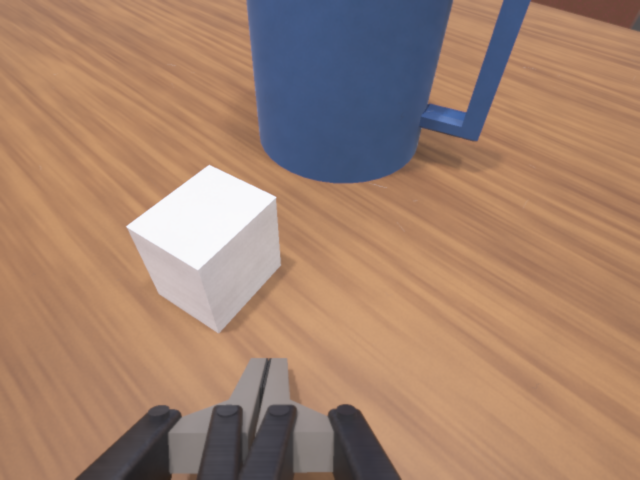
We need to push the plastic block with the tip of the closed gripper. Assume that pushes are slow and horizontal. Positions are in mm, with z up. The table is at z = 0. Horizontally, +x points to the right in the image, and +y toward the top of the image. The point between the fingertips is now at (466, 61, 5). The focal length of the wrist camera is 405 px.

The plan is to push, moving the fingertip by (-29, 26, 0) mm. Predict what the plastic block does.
It slides, and turns clockwise by about 30° (seen from above).
